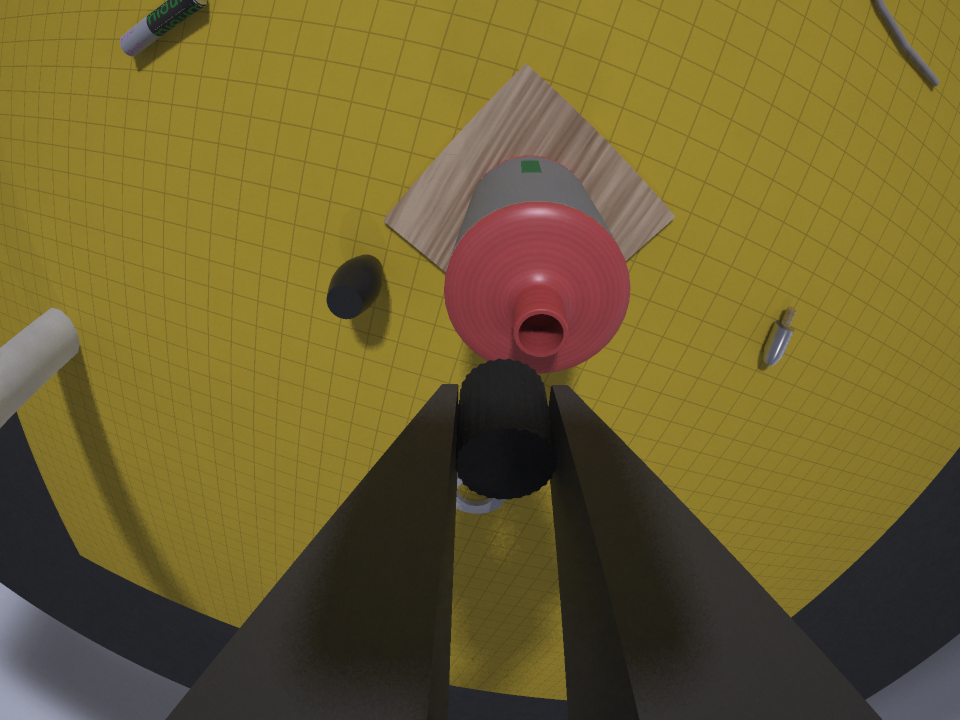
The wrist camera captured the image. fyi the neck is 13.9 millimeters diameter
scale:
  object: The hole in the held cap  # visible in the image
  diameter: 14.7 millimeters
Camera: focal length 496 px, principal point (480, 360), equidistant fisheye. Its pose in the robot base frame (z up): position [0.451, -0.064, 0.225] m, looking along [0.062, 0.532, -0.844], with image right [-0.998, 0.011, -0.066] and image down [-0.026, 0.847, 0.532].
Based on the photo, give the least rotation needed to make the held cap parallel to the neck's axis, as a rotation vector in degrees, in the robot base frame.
[0, 3, 0]

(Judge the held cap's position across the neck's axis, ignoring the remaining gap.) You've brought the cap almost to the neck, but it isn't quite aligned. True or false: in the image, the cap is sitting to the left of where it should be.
True

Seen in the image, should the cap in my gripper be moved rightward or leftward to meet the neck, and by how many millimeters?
Rightward, 9 mm

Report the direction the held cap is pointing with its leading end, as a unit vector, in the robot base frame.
[0.06, -0.01, -1.00]

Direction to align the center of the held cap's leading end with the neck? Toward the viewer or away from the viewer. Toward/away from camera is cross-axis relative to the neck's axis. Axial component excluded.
Toward

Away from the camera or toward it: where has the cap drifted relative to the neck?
Away from it

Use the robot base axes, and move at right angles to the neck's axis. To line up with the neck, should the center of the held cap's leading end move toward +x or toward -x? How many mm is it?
9 mm -x

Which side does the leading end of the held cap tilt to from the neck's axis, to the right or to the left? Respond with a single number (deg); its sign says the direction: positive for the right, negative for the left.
-3

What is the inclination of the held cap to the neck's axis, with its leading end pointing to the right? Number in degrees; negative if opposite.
-3

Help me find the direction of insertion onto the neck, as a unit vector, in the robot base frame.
[0.00, 0.00, -1.00]
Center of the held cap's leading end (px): (502, 394)
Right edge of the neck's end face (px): (568, 333)
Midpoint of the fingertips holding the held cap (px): (503, 408)
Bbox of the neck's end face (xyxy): [513, 309, 568, 357]
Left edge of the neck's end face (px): (513, 334)
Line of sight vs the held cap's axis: 37°
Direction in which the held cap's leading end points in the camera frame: [0.01, -0.54, 0.84]
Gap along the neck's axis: 15 mm
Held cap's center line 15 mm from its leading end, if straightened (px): (500, 436)
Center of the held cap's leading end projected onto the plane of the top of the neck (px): (504, 360)
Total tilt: 3°
